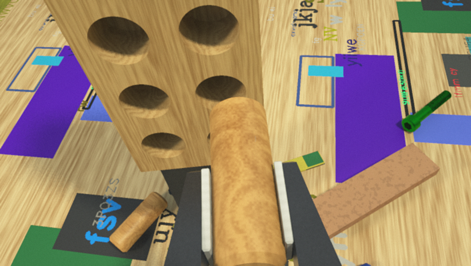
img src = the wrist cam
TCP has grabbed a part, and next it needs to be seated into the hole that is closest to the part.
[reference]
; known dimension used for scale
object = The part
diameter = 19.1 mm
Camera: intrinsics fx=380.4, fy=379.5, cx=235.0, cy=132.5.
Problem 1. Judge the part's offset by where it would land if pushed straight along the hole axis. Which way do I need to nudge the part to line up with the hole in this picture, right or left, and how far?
Left, 8 mm

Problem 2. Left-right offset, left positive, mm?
-8 mm

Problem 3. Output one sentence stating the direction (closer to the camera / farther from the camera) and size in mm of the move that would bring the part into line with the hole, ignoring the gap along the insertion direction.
Move it 9 mm closer to the camera.
